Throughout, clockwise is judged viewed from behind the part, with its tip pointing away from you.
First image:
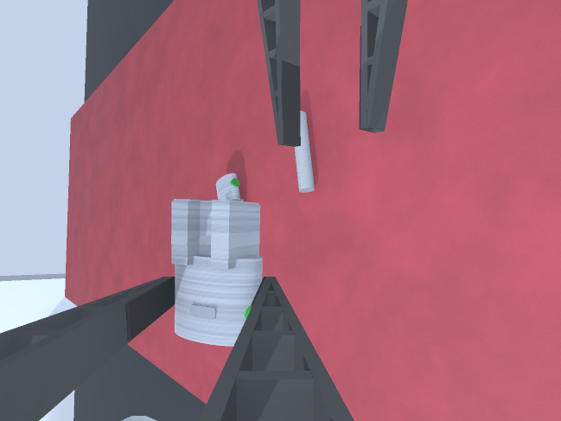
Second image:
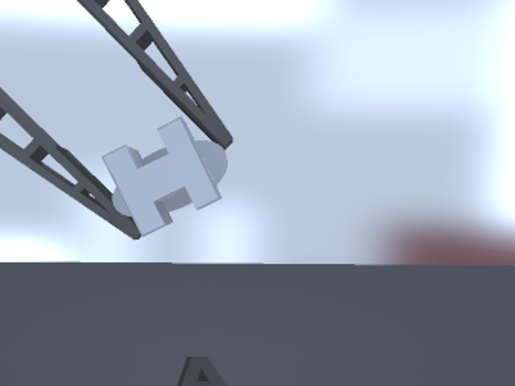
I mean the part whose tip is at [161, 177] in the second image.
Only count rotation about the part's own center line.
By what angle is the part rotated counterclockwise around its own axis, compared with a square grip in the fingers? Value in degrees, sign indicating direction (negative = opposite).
20

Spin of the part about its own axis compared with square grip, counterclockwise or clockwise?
counterclockwise
